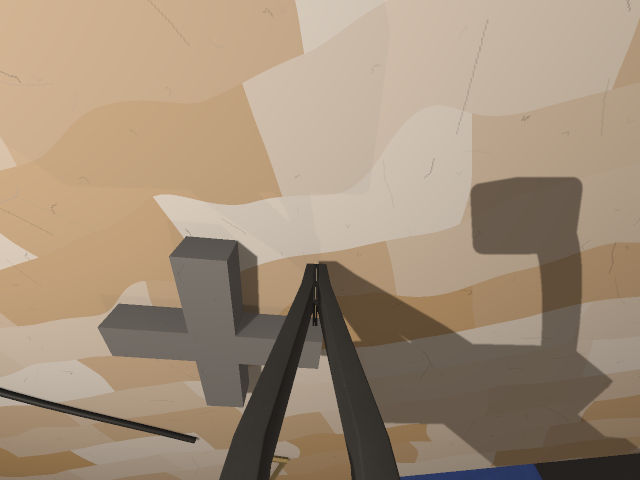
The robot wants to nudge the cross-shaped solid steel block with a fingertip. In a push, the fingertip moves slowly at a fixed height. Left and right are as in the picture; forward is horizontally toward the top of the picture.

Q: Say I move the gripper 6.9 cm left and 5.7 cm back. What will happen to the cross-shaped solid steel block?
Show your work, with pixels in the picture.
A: The push goes from (316, 277) to (217, 340).
In the picture, it goes mostly left.
The center of mass is at (219, 336).
The push's line passes through the center of mass.
Pushing left, through the center of mass, slides it with almost no turn.
Answer: It slides along with almost no turn.
